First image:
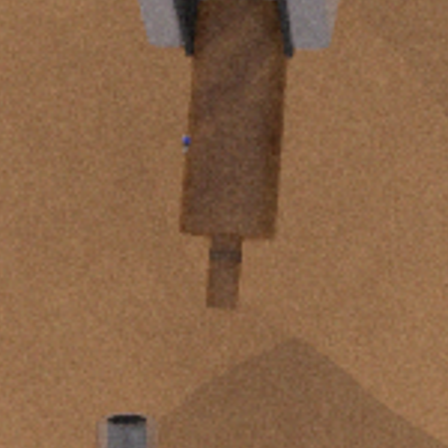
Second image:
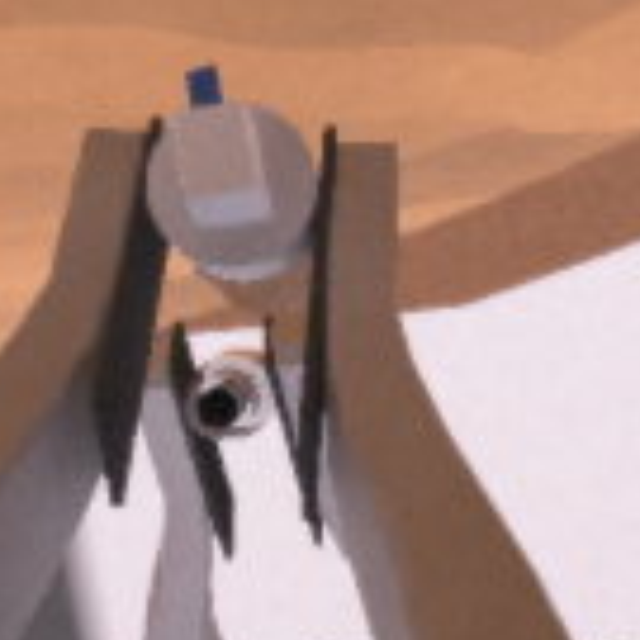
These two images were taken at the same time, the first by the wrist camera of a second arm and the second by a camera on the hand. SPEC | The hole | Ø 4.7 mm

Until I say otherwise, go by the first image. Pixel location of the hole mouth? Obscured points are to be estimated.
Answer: [127, 419]
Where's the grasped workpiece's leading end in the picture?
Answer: [221, 308]
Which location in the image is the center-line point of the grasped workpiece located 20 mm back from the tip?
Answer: [232, 160]
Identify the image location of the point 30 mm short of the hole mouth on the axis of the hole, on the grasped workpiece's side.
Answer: [127, 170]
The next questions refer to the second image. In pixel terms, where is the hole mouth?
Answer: [217, 408]
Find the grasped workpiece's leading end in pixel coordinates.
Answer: [276, 262]
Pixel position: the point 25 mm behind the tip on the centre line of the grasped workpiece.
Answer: [258, 230]
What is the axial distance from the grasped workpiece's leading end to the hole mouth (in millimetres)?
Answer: 11.6
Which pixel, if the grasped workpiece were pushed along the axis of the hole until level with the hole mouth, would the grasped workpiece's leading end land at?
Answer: [287, 259]
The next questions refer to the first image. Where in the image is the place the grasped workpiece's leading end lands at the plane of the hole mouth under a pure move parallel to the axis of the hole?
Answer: [220, 392]
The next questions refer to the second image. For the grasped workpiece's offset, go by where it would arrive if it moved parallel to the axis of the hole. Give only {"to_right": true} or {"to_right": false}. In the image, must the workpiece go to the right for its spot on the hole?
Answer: {"to_right": false}
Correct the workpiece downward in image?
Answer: Yes
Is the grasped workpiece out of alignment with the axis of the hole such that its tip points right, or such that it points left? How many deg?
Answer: 2 degrees left
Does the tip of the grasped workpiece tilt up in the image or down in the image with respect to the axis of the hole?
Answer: down
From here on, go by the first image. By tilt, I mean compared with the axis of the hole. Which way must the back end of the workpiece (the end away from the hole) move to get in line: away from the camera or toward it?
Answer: Toward it
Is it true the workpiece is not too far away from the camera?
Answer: No
